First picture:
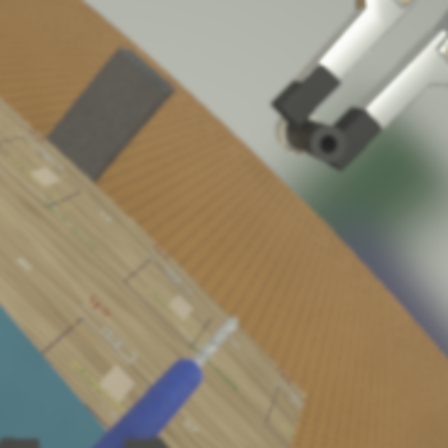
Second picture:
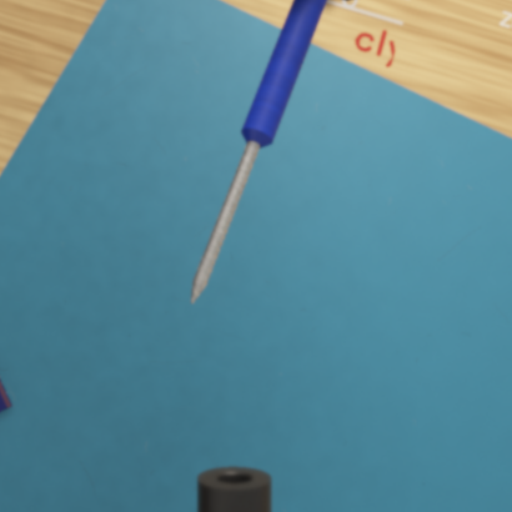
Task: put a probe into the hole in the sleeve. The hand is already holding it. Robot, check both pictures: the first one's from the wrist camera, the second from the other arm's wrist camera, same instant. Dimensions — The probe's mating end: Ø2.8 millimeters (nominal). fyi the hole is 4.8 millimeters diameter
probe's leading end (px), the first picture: (236, 318)
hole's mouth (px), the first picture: (328, 144)
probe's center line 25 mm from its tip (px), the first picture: (206, 352)
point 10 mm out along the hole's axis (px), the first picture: (340, 149)
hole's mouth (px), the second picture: (234, 477)
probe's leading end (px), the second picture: (191, 303)
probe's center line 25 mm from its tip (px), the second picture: (235, 191)
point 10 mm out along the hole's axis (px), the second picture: (234, 403)
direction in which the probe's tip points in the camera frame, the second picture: [-0.35, 0.89, -0.30]
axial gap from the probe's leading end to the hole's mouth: 18.8 mm
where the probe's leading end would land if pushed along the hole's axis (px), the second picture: (191, 399)
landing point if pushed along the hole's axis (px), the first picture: (223, 294)
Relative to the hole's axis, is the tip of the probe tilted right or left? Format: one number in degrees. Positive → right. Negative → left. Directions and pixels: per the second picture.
-20.6
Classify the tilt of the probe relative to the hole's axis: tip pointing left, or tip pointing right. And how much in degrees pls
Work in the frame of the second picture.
20.6° left
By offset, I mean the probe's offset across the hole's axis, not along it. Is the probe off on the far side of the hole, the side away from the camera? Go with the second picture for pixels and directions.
Yes
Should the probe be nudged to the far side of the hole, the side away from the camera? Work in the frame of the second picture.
No
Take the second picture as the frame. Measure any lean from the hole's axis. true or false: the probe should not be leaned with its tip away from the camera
false
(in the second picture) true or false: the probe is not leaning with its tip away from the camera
true
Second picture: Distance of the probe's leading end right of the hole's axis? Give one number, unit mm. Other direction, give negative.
-7.0
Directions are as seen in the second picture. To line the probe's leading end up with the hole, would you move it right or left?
right
